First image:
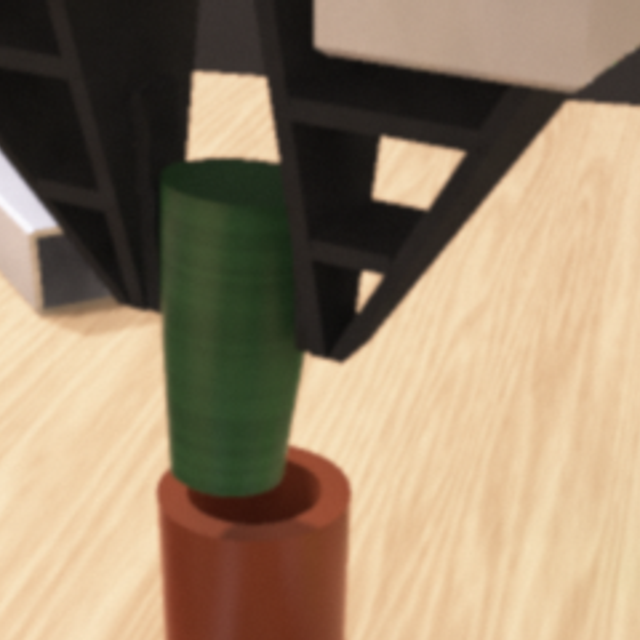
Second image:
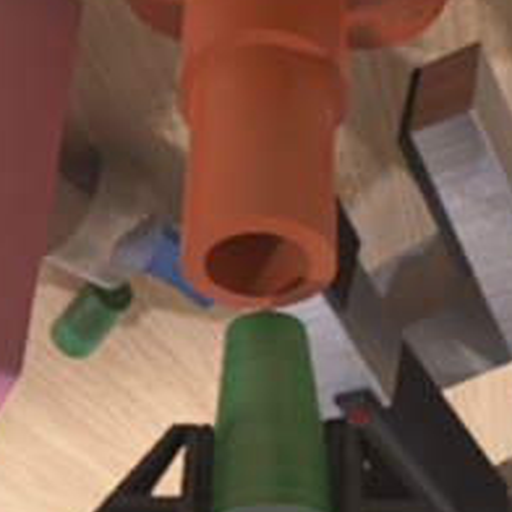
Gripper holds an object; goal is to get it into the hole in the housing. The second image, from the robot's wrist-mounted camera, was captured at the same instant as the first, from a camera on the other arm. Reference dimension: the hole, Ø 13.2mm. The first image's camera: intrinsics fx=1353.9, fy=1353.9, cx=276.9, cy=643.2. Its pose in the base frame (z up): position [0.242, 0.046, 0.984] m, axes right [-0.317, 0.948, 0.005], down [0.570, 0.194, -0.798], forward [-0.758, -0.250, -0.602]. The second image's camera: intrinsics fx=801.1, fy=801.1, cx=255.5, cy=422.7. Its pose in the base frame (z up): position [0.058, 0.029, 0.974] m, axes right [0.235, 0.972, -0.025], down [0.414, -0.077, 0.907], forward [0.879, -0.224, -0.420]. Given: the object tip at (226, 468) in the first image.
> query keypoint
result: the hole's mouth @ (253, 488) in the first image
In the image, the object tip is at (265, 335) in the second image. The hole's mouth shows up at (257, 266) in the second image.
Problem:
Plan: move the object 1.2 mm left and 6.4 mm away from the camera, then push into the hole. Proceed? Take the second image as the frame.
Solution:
Not yet. That move goes the wrong way. Tilt the object's tail end 2° left and 4° away from the camera, pivoting on its tip. Shift the object 1.2 mm left and 6.4 mm towards the camera. Then push it straight in.
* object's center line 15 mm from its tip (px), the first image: (236, 309)
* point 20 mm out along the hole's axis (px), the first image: (252, 291)
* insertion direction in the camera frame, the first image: [0.00, 0.80, 0.60]
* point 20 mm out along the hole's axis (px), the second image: (253, 416)
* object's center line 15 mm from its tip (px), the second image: (268, 441)
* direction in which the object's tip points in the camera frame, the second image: [-0.02, -0.87, 0.49]
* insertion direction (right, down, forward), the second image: [0.03, -0.91, 0.42]
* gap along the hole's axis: 5.7 mm
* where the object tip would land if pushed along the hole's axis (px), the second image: (266, 296)
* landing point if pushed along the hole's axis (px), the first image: (227, 521)

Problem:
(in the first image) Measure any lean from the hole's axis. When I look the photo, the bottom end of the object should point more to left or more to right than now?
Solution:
right

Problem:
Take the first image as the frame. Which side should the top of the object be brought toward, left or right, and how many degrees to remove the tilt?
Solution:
Left, 4°
